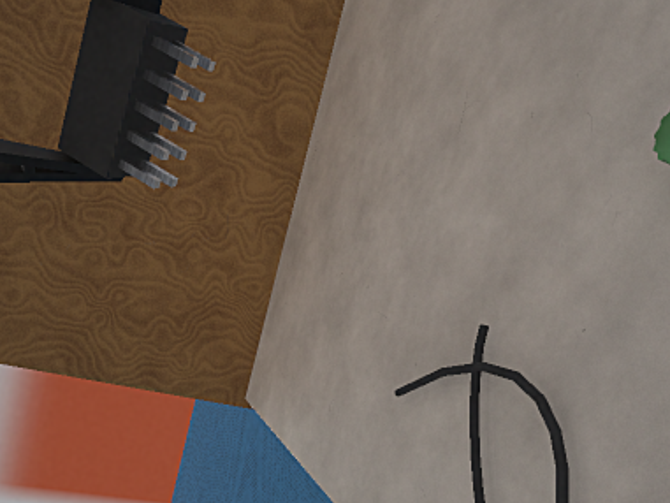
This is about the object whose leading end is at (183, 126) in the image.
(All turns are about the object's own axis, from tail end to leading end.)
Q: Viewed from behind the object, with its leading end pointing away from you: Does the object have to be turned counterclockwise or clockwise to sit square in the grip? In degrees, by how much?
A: clockwise, 5 degrees
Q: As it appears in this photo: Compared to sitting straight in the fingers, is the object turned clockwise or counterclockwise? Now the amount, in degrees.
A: clockwise, 5 degrees
